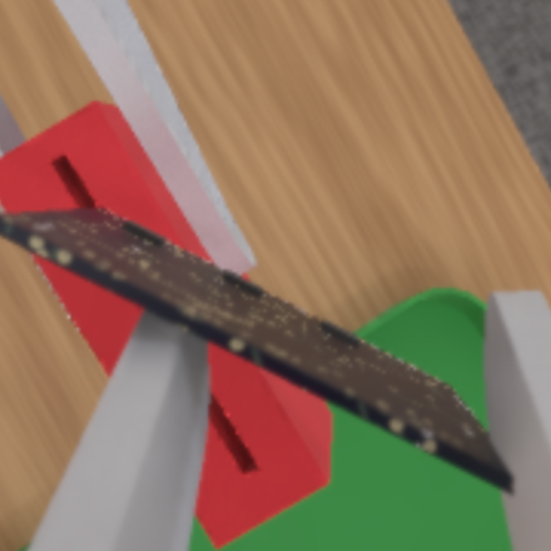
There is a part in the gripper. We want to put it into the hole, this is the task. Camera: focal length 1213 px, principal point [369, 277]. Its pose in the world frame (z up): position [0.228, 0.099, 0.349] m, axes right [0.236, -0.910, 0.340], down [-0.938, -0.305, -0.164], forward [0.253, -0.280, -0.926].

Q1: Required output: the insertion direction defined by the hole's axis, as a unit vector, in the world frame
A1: [0.33, -0.23, -0.91]
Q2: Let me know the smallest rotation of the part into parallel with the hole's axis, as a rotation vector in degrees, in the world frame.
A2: [-2, -2, 0]
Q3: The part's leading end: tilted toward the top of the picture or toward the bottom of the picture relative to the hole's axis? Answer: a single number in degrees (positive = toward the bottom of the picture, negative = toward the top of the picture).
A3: 1
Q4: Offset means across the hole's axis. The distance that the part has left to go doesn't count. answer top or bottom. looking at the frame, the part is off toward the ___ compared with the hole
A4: top
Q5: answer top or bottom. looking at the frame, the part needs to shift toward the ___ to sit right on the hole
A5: bottom
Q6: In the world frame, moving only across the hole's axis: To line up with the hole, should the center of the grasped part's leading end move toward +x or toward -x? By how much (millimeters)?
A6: 7.9 mm -x
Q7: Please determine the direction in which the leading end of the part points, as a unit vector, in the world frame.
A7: [0.30, -0.21, -0.93]
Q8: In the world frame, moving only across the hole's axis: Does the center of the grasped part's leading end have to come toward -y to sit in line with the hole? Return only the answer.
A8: No
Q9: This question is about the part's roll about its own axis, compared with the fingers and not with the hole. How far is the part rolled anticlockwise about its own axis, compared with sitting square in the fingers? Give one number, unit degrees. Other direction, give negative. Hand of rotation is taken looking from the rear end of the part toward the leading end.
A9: -28
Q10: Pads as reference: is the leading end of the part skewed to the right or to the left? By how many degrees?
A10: 2° left
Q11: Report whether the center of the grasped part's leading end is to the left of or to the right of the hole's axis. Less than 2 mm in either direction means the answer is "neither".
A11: Right
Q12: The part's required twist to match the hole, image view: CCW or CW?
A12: CW
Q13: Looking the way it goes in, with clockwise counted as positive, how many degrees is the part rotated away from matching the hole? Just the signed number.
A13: -32
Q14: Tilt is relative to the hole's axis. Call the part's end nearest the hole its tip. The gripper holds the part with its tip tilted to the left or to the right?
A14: The tip is tilted to the left.
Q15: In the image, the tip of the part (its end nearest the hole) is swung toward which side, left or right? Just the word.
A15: left
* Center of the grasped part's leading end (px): [276, 302]
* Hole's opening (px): [155, 317]
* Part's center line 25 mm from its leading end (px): [272, 320]
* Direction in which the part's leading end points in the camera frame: [-0.06, -0.07, 1.00]
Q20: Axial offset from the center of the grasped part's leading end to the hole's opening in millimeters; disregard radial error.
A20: Unclear from nearly end-on: about 0 to 19 mm. A look from the side would help.
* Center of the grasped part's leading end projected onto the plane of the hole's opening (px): [281, 292]
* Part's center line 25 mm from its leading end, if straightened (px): [264, 325]
